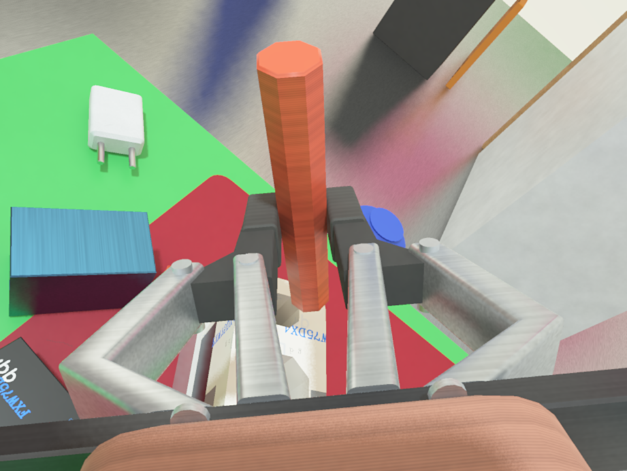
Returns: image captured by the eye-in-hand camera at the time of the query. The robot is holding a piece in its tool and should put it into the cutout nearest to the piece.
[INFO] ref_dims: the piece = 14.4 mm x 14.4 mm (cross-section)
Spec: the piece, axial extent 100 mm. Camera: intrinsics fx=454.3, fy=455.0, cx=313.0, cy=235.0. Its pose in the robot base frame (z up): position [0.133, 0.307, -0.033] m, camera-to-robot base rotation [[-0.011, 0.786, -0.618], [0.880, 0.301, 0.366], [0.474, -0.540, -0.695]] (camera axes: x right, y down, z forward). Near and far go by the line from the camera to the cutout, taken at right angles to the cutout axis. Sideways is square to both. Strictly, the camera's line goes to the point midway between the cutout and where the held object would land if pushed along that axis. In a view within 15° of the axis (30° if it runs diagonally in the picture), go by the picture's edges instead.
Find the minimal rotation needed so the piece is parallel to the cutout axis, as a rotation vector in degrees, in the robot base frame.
[-31, 1, 0]
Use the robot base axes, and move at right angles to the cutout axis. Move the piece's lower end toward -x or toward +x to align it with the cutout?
-x
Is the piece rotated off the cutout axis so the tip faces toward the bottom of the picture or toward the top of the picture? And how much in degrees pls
down, 25°
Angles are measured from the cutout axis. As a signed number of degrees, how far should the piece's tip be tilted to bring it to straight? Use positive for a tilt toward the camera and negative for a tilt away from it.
+19°
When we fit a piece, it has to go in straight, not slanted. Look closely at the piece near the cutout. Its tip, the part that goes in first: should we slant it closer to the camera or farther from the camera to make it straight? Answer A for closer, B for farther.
A
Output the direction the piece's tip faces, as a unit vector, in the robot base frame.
[0.02, 0.51, -0.86]
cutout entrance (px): (283,310)
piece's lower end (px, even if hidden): (309,296)
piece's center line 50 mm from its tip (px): (302,210)
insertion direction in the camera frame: [-0.47, 0.54, 0.70]
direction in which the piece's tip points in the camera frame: [0.04, 0.63, 0.78]
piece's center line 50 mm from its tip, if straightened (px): (384,225)
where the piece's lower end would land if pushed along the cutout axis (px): (286,318)
